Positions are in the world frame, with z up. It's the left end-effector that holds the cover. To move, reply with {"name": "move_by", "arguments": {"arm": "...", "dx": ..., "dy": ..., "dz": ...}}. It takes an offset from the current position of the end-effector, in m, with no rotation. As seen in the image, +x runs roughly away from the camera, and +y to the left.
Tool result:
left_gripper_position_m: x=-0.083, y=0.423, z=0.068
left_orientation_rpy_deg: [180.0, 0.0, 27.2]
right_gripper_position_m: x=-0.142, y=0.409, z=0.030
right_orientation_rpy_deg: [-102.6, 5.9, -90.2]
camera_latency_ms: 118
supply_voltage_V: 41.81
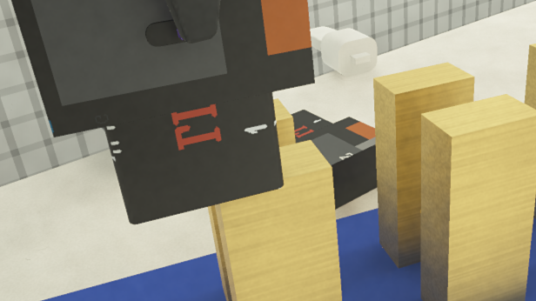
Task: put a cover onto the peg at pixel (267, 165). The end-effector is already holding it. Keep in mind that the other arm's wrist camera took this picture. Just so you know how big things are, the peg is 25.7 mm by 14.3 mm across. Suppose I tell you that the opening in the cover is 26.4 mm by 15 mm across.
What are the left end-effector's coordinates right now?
x=-0.083, y=0.423, z=0.068
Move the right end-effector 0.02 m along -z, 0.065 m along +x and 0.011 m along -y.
{"name": "move_by", "arguments": {"arm": "right", "dx": 0.065, "dy": -0.011, "dz": -0.020}}
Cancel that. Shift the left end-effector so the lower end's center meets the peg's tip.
{"name": "move_by", "arguments": {"arm": "left", "dx": 0.005, "dy": -0.014, "dz": 0.000}}
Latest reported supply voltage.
41.81 V
